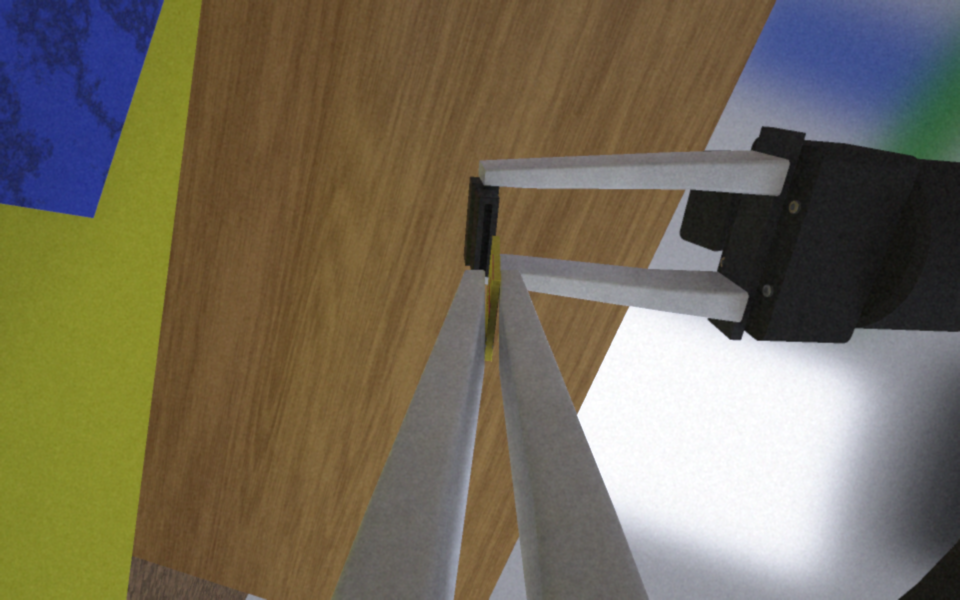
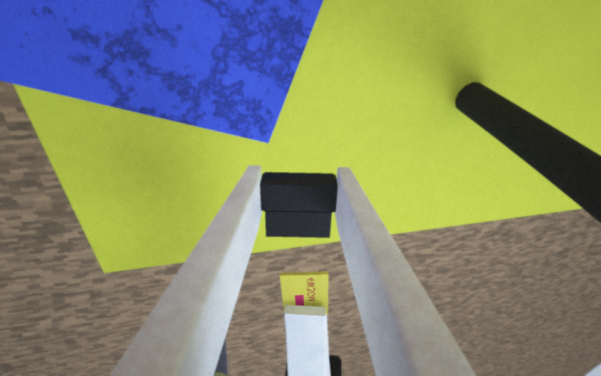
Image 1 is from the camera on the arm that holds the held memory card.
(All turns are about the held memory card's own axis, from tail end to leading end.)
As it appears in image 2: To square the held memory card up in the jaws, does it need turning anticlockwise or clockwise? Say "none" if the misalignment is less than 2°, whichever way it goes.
Clockwise
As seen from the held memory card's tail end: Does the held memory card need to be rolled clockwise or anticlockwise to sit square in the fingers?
Anticlockwise
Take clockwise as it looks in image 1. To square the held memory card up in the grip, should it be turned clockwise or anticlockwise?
Anticlockwise
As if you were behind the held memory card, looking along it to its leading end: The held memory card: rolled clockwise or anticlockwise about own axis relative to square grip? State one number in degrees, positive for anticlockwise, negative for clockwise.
-5
